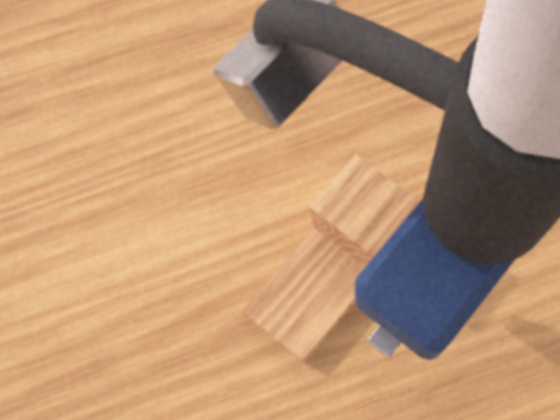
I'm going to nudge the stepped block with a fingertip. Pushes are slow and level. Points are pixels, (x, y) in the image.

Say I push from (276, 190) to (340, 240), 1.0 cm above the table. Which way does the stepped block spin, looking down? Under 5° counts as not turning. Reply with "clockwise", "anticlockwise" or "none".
none
